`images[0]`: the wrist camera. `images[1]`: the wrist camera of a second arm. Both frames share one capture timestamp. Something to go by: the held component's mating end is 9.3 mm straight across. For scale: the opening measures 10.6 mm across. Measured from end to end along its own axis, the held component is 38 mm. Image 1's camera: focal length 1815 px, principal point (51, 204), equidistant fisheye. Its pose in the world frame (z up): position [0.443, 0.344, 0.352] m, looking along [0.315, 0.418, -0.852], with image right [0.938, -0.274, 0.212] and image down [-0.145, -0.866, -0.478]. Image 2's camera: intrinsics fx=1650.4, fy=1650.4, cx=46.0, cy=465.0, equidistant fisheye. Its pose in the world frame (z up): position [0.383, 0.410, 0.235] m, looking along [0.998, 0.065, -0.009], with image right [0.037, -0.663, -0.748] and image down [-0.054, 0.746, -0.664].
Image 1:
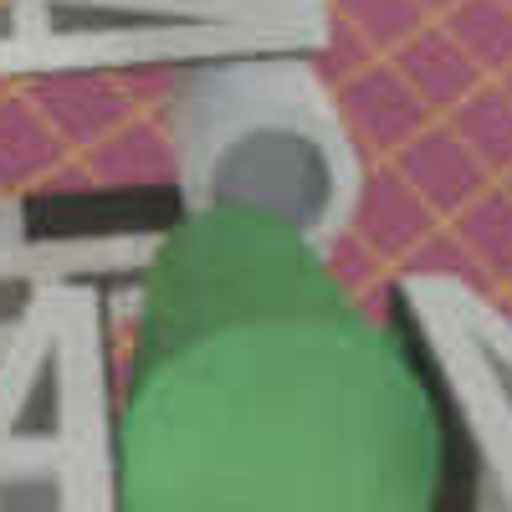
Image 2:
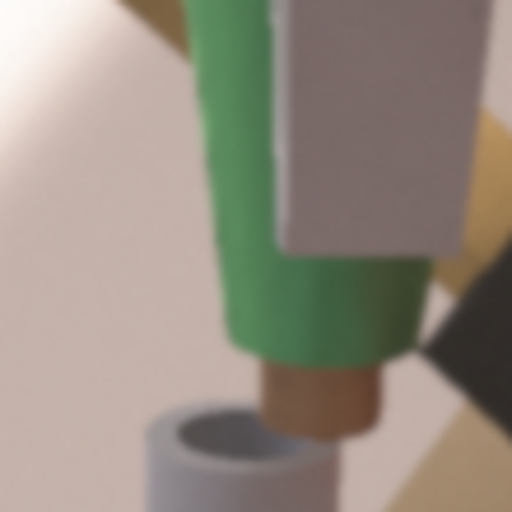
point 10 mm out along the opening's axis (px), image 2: (247, 310)
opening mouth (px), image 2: (244, 434)
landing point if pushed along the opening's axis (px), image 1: (221, 243)
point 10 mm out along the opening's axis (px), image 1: (286, 227)
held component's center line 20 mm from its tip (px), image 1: (249, 355)
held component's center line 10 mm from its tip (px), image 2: (324, 290)
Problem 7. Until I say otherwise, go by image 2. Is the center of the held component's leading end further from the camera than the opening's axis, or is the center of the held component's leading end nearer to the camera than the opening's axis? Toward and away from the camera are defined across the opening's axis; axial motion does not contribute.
nearer
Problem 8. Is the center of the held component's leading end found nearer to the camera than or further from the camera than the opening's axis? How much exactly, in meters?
0.0038 m nearer
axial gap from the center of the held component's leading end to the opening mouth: 0.0029 m
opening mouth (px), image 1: (271, 185)
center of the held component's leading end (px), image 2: (319, 419)
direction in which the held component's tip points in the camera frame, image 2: [0.02, 0.92, 0.39]
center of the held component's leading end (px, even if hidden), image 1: (224, 255)
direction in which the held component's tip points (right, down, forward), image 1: [-0.01, -0.35, 0.94]
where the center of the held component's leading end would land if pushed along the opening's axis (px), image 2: (318, 455)
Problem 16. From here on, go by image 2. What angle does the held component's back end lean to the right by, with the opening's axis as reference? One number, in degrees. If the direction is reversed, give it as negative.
0
